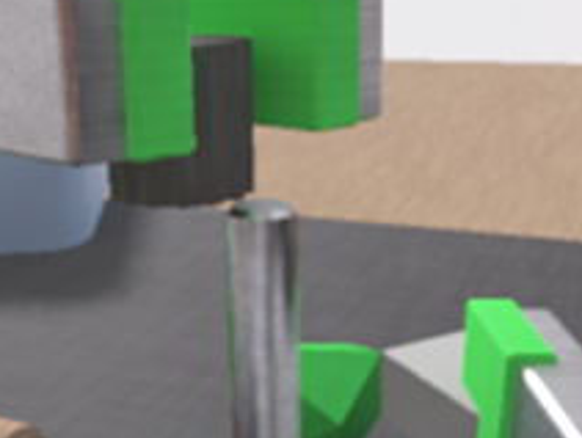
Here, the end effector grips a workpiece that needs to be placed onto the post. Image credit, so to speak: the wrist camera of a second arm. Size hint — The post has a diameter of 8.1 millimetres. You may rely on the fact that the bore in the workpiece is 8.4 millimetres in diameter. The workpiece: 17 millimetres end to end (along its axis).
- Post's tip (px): (261, 204)
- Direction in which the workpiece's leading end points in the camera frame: [0.04, 0.97, 0.26]
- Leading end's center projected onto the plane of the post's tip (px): (182, 200)

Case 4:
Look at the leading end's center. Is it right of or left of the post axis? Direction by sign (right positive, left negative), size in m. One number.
-0.0088

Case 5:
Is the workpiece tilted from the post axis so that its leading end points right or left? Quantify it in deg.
0.0°
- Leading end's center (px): (182, 191)
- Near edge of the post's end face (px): (262, 210)

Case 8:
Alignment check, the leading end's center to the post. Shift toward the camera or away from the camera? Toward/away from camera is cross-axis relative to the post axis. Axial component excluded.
Toward

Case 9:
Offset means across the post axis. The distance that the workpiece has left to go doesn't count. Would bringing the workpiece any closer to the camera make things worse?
No
